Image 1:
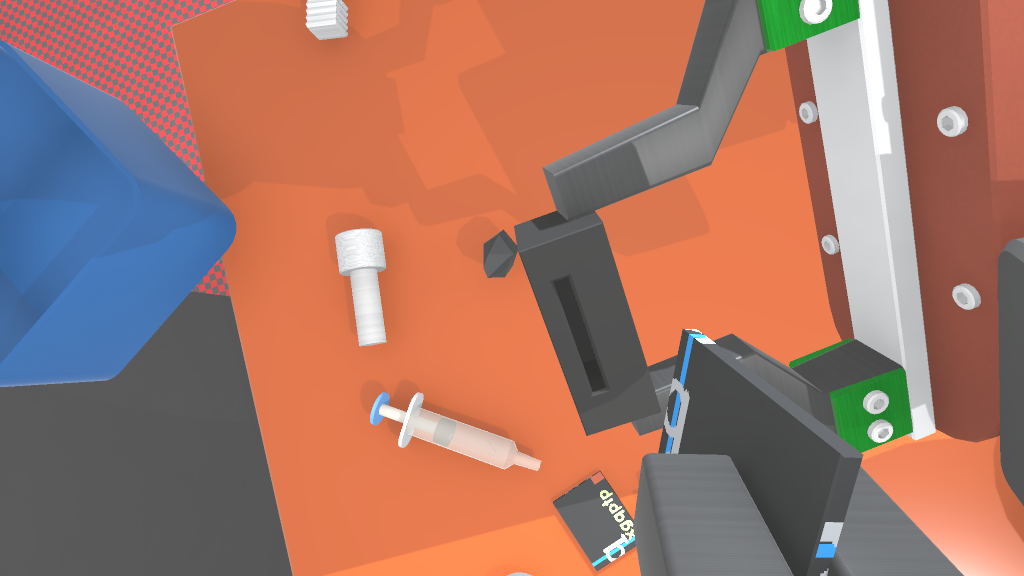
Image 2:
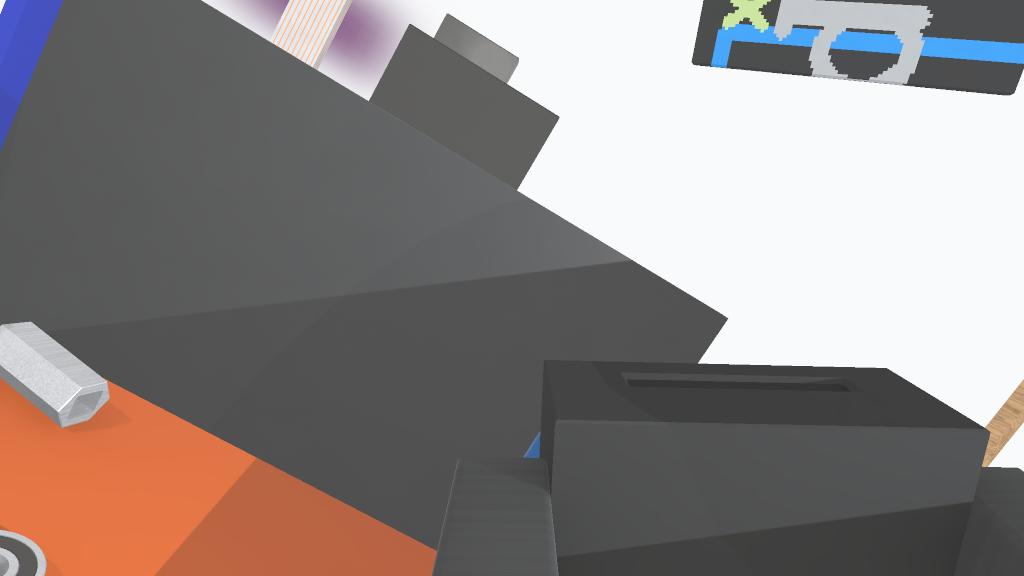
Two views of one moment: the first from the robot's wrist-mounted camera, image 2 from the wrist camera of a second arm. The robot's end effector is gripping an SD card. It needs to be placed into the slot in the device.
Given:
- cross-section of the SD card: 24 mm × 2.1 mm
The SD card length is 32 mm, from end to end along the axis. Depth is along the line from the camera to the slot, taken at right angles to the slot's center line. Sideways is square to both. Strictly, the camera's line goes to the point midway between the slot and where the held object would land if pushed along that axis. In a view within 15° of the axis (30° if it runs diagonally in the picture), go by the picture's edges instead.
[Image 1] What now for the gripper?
Swing the SD card's tail end 7° left and 3° to the far side, pivoting on its leading end. Roll it 27° counterclockwise, as seen from its tail end. Move the SD card 8.7 mm left. Then guide it straight in.

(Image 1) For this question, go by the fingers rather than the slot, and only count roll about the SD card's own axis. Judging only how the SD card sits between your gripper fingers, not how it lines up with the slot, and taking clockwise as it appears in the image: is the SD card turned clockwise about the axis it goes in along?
Yes

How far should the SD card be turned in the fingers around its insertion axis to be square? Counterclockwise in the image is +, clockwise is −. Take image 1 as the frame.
5°
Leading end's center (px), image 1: [672, 411]
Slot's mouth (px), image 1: [581, 338]
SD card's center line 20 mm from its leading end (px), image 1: [747, 497]
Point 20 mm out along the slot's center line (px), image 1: [600, 393]
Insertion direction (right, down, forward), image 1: [-0.04, -0.36, 0.93]
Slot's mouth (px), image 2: [739, 381]
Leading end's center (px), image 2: [836, 78]
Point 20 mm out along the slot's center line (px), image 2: [764, 201]
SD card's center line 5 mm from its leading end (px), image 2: [854, 13]
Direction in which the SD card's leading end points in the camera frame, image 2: [-0.10, 0.93, 0.36]
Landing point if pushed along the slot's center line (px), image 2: [782, 417]
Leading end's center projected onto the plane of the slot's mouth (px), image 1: [623, 319]

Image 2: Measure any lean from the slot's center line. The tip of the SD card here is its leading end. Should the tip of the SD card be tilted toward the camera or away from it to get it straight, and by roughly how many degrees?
Toward the camera, 5°

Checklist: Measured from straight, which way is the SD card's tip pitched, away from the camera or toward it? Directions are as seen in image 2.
The tip is pitched 5° away from the camera.
